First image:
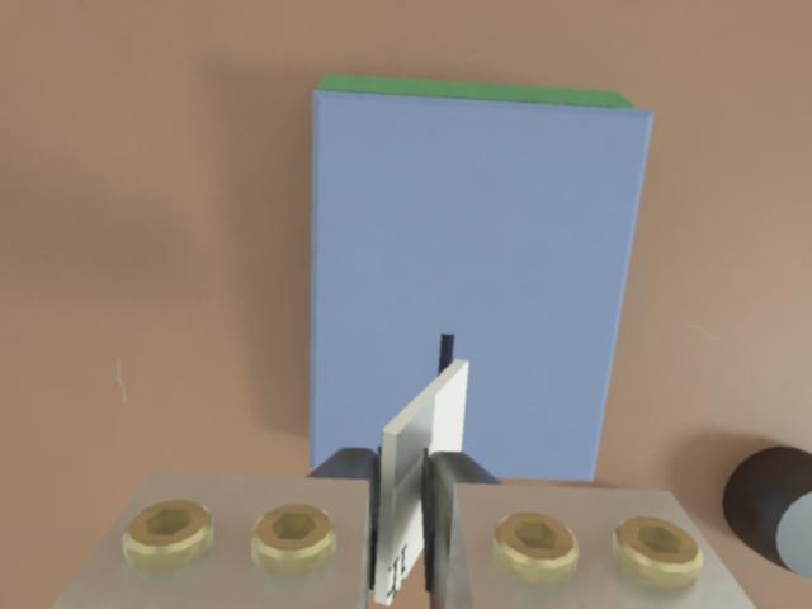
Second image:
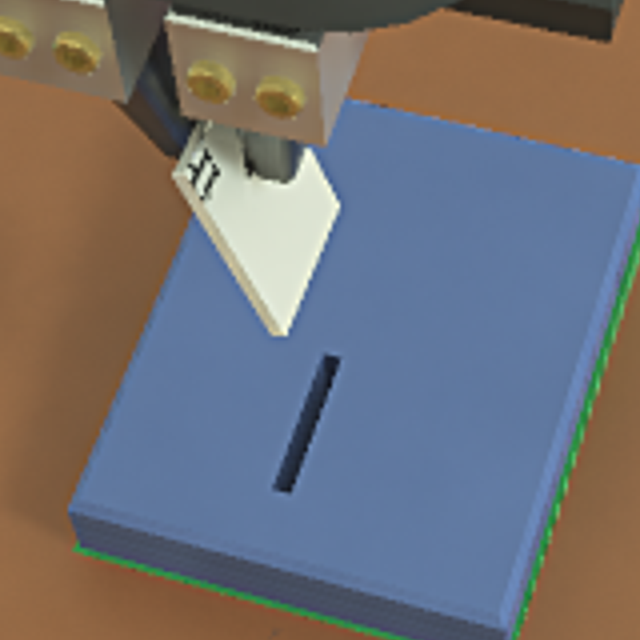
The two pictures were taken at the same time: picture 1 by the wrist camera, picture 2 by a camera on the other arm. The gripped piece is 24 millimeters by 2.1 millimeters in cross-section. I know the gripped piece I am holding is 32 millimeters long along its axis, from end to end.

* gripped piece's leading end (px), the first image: x=457, y=425
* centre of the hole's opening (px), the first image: x=443, y=385
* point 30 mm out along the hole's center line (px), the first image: x=454, y=455
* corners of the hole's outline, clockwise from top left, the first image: x=441, y=333, x=454, y=334, x=446, y=434, x=433, y=434
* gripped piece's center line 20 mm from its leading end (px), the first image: x=418, y=477
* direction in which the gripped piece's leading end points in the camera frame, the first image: [0.36, -0.18, 0.92]
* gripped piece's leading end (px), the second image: x=307, y=270
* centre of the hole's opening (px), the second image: x=307, y=422
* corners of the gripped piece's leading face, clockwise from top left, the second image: x=327, y=206, x=340, y=206, x=286, y=337, x=272, y=337
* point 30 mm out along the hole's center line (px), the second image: x=294, y=316
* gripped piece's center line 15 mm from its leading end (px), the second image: x=264, y=196
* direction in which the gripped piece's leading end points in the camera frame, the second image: [0.38, 0.55, 0.74]
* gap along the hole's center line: 31.5 mm
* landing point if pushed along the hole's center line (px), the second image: x=319, y=385
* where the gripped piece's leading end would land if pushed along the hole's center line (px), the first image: x=444, y=358
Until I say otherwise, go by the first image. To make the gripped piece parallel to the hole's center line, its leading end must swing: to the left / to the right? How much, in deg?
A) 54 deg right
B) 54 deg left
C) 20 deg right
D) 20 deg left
D
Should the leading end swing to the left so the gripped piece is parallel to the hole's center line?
yes
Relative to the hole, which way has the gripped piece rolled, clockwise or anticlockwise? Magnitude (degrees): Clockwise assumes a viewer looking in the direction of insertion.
1 deg anticlockwise
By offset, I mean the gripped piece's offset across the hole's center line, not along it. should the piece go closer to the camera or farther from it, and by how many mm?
farther from the camera, 6.6 mm
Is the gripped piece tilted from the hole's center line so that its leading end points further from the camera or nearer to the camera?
further
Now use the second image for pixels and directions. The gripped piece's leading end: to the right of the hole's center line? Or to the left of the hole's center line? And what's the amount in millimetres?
2.5 mm right
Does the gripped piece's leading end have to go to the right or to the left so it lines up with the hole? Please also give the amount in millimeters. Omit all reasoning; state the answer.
2.5 mm left
